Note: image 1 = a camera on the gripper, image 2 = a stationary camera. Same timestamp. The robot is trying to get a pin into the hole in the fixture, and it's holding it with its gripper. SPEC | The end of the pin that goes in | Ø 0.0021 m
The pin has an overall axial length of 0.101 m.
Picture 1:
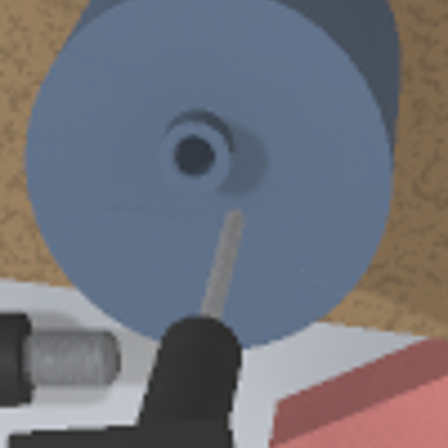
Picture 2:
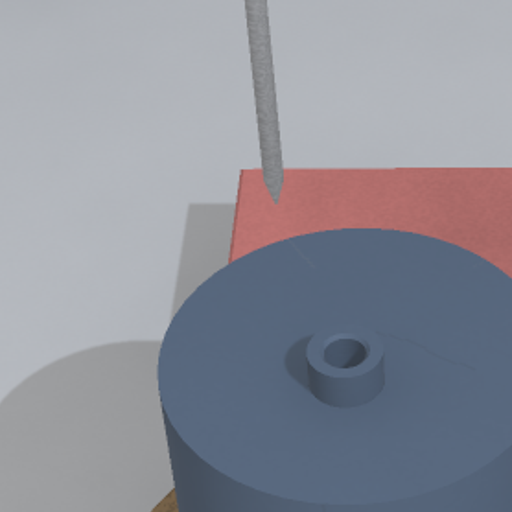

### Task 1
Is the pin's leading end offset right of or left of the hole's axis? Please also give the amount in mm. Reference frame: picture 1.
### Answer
6.2 mm right
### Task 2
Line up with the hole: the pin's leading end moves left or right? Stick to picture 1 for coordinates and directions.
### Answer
left
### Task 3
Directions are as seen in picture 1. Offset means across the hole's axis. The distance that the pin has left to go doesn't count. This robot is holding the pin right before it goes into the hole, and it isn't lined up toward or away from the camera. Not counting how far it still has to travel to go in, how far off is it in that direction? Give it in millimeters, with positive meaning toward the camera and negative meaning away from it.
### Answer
+2.5 mm
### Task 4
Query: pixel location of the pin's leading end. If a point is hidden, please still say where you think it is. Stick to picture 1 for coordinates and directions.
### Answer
[237, 210]
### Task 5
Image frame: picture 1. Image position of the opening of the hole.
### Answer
[194, 158]
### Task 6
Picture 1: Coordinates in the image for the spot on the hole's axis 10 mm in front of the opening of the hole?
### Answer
[185, 186]
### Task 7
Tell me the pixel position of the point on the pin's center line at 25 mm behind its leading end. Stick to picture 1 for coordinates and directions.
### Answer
[215, 295]
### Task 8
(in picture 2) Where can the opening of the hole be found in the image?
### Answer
[344, 350]
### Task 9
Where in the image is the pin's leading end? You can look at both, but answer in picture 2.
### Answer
[276, 203]
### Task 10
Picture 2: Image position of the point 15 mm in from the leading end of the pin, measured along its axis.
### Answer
[264, 83]
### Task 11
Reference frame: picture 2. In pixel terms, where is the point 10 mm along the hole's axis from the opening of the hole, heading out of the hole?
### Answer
[340, 281]
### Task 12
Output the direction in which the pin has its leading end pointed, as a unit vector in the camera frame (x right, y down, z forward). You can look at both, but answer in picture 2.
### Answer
[0.03, 0.73, 0.69]
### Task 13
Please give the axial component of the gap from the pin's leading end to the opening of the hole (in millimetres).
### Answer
18.7
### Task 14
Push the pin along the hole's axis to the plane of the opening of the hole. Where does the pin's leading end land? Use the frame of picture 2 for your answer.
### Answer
[288, 335]
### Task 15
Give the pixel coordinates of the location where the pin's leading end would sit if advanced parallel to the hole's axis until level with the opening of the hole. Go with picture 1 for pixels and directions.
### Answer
[252, 155]
